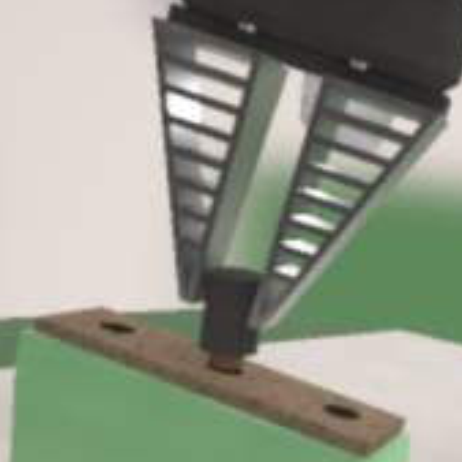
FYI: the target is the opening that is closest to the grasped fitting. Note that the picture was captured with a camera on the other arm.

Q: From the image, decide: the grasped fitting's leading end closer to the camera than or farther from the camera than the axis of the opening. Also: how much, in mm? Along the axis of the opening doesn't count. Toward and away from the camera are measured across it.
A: Hard to tell from this view: probably between 7 mm closer and 6 mm farther. I'd look again from closer, or from another side.

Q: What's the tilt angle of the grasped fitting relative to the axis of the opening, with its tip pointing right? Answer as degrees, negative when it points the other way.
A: +7

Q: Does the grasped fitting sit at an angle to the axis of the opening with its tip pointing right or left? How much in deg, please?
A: Right, 7°
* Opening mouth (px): (225, 368)
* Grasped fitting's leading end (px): (226, 364)
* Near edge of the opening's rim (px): (223, 373)
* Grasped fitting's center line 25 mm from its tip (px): (234, 287)
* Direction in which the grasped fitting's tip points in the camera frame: [-0.14, 0.95, 0.27]
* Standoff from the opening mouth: 2 mm
